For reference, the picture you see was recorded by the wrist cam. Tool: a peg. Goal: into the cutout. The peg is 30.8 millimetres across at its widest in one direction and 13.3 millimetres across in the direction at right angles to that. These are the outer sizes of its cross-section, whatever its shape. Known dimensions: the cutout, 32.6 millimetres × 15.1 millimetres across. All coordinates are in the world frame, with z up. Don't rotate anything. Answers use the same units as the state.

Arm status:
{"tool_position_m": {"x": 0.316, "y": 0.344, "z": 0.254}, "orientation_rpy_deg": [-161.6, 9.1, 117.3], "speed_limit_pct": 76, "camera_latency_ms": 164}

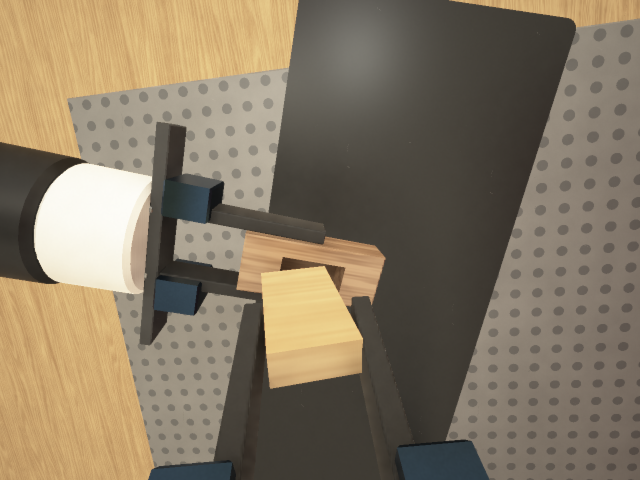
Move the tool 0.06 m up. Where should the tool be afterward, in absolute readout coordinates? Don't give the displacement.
{"x": 0.316, "y": 0.344, "z": 0.314}
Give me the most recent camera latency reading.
164 ms
